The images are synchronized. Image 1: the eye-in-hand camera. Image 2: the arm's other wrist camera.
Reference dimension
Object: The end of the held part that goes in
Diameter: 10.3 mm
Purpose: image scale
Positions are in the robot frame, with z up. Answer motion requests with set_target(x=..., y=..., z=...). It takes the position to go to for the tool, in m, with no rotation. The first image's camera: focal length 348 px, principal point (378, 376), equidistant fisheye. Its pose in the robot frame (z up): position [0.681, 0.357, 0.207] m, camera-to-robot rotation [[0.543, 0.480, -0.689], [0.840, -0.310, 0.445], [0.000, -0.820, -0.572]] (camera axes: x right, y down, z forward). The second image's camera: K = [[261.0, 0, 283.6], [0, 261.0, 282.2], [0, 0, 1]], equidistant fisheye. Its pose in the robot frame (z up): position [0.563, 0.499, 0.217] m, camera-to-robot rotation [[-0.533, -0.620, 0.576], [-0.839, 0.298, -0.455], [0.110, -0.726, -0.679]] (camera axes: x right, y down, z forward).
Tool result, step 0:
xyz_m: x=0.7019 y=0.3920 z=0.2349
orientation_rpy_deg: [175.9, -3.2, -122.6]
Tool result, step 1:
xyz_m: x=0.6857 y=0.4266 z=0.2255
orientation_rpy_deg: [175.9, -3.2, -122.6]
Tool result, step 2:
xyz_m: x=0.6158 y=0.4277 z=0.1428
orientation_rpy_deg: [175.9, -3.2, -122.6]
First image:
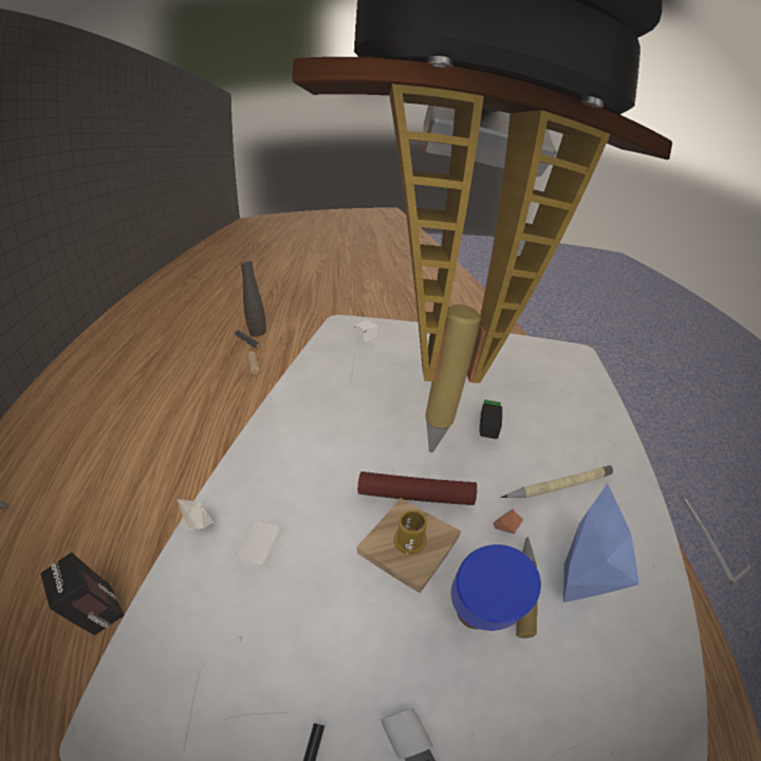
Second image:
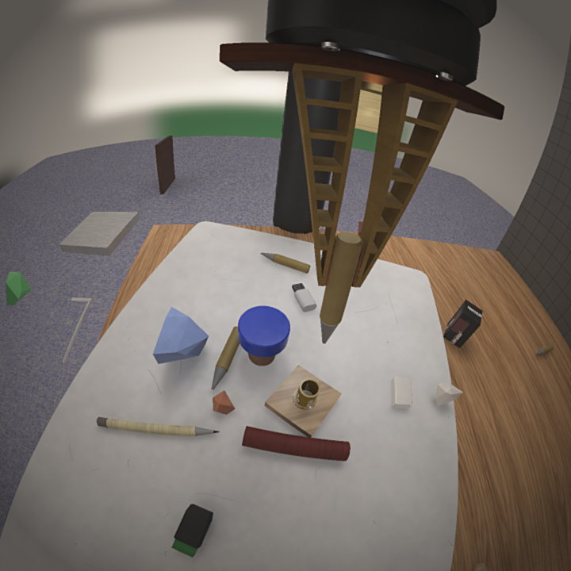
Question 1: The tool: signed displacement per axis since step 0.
x=-0.0861 y=0.0357 z=-0.0921
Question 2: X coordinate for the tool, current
0.6158 m
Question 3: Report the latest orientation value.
[175.9, -3.2, -122.6]
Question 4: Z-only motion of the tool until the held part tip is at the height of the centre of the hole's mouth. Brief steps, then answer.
Now at x=0.6158 y=0.4277 z=0.1428
Move by x=0.0000 y=0.0000 z=-0.0576
x: 0.6158 + 0.0000 = 0.6158
y: 0.4277 + 0.0000 = 0.4277
z: 0.1428 - 0.0576 = 0.0852
=> set_target(x=0.6158, y=0.4277, z=0.0852)
